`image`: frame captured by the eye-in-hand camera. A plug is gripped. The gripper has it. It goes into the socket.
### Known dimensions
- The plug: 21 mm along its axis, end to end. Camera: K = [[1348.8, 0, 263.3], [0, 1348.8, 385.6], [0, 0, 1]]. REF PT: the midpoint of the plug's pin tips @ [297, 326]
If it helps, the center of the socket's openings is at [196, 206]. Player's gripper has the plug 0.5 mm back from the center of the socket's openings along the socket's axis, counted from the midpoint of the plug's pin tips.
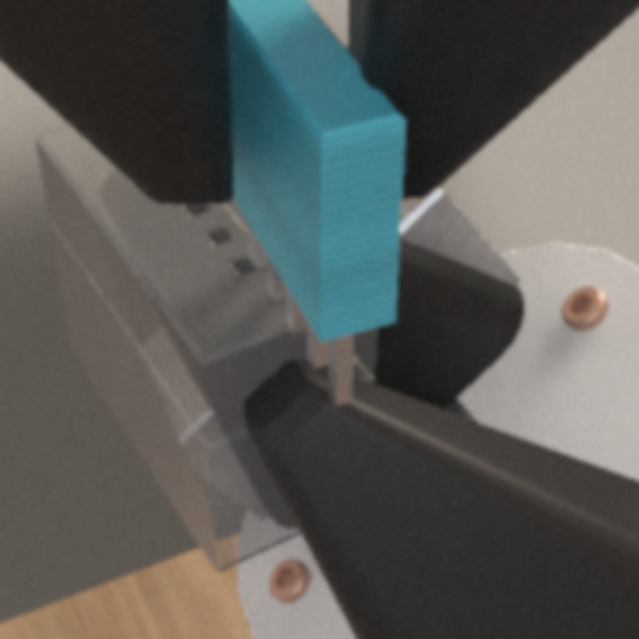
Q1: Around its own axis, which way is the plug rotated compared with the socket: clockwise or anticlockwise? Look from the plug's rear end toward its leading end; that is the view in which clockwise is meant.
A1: Clockwise
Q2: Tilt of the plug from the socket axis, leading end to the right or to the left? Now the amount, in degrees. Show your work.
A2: Leading end at [297, 326]
20 mm back along its center line: [293, 47]
If it were straight, that would be at [299, 57]
The difference has a component of 4.1 px to the left
At about 18.8 px/mm, that's 4.1 / 18.8 = 0.2 mm
Its rear end leans asin(0.2 / 20) = 1° that way, so its leading end points to the right
=> 1° right
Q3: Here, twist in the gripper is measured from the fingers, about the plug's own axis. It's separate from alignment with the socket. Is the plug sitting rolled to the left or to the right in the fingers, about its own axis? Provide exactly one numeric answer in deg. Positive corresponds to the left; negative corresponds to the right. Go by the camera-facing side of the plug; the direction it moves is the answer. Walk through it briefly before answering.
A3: Across its leading end, its midline runs from [290, 328] to [305, 323]
Square in the fingers, that would run from [289, 326] to [306, 325]
So it's rolled about 19° to the right
=> -19
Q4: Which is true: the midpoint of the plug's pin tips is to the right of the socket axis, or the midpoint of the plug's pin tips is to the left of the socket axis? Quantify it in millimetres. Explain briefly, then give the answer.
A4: Leading end at [297, 326], socket at [196, 206]
Gap along the axis ≈ 0.5 mm
Pushed straight in, it lands at [297, 332]
Its miss has a component of 96.7 px to the right
Scale that way ≈ 14.86 px/mm
Offset = 96.7 / 14.86 = 6.5 mm
=> 6.5 mm right
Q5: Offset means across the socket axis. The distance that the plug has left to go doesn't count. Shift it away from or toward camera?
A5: Away
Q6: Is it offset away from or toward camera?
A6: Toward
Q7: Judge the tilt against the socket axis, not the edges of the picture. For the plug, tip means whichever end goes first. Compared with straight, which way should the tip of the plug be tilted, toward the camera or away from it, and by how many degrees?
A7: Away from the camera, 3°
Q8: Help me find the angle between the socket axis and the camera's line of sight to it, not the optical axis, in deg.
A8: 50
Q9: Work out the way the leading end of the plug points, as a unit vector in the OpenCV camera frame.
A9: [0.03, 0.71, 0.70]
